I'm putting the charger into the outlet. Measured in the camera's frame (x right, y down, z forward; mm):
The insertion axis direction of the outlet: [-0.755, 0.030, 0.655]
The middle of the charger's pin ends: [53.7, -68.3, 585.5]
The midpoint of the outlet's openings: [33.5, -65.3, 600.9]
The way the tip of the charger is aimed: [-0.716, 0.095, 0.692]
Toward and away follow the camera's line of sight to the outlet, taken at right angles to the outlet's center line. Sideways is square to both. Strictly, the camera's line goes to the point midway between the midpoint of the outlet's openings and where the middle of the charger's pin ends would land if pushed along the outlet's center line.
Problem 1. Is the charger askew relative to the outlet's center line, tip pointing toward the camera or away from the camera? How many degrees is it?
2° away
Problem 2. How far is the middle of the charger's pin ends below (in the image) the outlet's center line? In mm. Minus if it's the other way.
-2
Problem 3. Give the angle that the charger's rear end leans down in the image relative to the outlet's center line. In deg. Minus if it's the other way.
-4
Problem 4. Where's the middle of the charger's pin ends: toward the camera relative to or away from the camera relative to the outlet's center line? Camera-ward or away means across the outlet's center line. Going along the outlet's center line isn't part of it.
Away
